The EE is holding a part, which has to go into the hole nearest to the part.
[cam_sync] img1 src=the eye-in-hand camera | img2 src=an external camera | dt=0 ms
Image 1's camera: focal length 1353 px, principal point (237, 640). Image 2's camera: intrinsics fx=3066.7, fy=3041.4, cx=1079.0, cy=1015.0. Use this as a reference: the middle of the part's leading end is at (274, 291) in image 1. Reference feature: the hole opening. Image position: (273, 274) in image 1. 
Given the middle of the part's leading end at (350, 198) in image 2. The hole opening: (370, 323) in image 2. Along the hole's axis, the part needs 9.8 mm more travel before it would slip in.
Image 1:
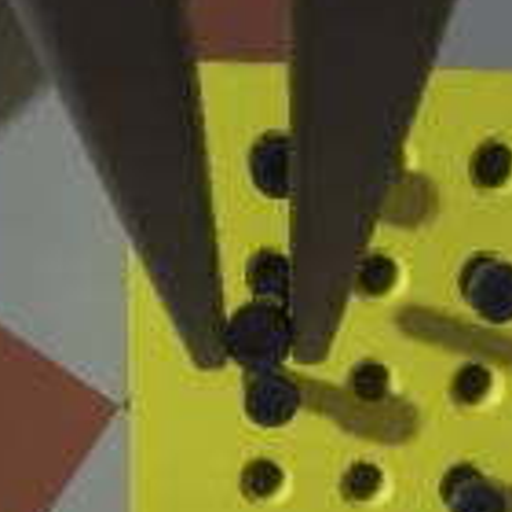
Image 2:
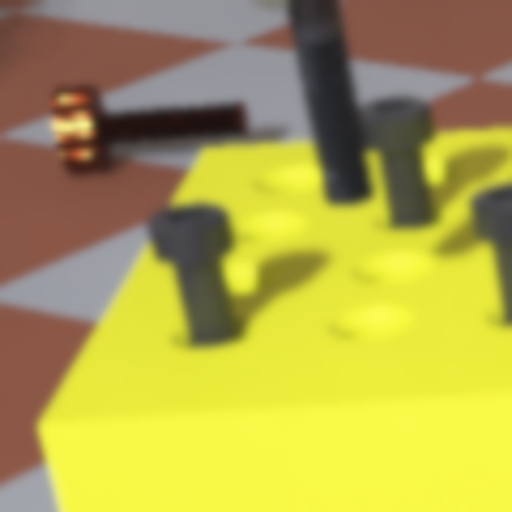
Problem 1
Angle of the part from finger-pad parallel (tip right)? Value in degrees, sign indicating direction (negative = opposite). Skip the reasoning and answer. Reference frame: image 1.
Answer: 5
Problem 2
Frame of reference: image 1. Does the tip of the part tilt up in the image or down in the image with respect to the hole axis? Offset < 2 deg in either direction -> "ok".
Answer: ok
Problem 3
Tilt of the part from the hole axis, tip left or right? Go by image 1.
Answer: right
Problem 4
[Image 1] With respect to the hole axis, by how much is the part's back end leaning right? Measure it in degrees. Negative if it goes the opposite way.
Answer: -5
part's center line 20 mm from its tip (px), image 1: (261, 329)
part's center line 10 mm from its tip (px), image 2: (325, 67)
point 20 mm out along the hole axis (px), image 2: (321, 61)
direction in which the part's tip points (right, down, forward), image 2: [0.03, 0.78, 0.62]
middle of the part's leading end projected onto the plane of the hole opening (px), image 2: (373, 323)
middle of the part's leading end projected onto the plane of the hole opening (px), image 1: (272, 276)
